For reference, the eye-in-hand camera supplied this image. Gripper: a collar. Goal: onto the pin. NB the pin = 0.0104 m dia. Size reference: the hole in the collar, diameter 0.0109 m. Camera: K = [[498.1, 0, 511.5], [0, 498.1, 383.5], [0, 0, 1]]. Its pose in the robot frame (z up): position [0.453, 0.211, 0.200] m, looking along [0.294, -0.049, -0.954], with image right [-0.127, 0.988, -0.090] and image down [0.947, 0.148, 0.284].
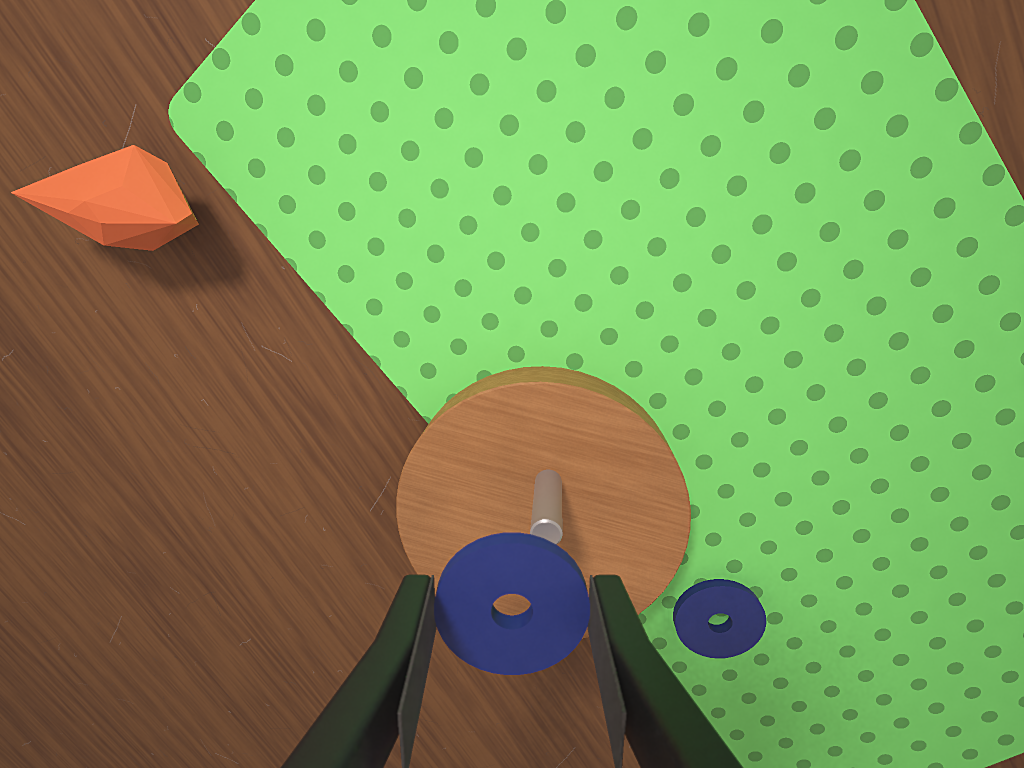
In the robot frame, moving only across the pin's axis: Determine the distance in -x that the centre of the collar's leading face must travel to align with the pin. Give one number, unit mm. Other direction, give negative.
2.3
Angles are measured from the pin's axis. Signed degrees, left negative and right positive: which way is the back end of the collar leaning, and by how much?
+5°
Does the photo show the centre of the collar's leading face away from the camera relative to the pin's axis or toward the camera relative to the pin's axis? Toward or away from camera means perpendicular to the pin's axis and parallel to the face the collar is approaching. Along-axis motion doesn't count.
away
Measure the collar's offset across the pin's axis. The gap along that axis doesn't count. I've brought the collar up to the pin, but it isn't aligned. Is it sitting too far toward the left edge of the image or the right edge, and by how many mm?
The left edge, 8.3 mm
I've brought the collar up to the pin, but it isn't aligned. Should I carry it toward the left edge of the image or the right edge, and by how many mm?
The right edge, 8.3 mm
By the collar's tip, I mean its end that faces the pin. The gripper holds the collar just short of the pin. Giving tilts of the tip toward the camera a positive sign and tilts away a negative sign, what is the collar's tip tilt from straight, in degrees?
-2°
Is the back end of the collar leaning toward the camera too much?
Yes
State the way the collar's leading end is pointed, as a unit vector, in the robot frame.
[0.03, -0.09, -1.00]
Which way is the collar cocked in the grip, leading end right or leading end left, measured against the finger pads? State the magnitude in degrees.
0°
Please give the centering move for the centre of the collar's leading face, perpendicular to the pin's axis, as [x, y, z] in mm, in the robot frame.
[-2.3, 8.2, 0.0]
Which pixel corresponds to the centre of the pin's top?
(546, 534)
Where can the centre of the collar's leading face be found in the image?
(511, 598)
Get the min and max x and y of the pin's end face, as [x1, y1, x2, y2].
[532, 522, 560, 547]
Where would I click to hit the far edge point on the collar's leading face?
(507, 659)
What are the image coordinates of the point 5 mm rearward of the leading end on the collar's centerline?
(511, 611)
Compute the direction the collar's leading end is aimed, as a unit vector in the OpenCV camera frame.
[0.00, -0.26, 0.96]
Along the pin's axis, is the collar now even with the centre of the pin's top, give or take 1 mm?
no
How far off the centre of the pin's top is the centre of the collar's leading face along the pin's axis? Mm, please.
28.5 mm
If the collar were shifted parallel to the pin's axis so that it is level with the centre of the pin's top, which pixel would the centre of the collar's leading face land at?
(519, 536)
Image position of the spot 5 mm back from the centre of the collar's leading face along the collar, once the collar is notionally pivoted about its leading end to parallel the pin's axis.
(510, 611)
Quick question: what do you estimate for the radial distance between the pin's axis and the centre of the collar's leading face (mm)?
8.5 mm
